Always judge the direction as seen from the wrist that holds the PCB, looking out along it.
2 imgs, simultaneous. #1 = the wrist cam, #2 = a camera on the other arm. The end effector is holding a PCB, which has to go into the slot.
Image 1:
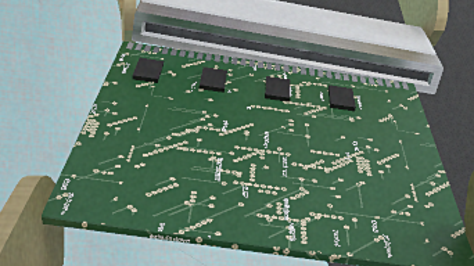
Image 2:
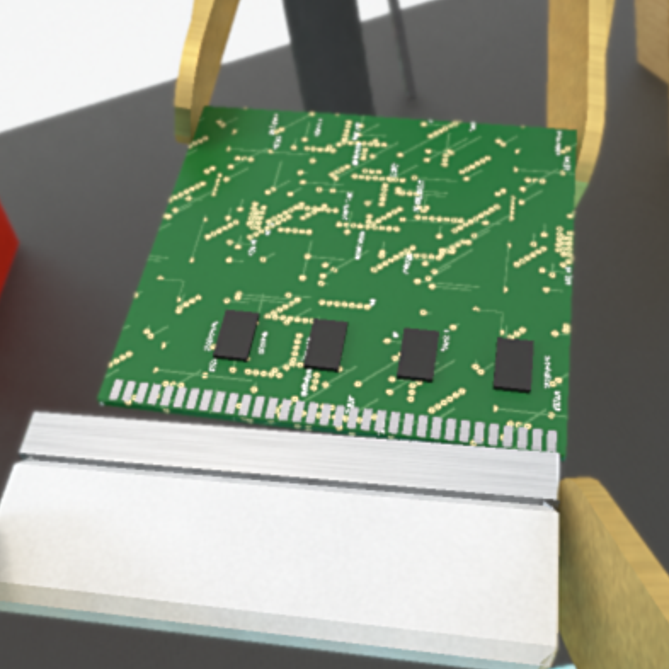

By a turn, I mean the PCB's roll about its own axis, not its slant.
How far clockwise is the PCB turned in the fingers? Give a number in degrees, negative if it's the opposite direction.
10
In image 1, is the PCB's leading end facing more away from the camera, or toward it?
away
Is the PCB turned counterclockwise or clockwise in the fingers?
clockwise
